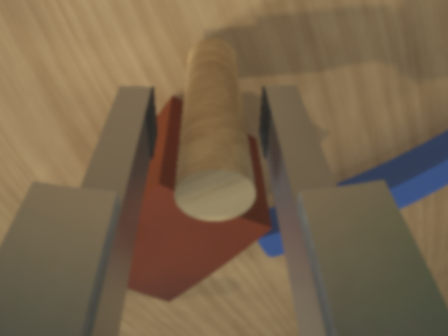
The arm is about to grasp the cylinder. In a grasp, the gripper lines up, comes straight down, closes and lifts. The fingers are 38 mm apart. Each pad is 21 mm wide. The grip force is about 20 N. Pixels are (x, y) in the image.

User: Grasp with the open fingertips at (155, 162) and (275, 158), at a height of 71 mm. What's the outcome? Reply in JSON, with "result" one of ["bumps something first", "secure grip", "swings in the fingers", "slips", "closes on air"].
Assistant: {"result": "secure grip"}
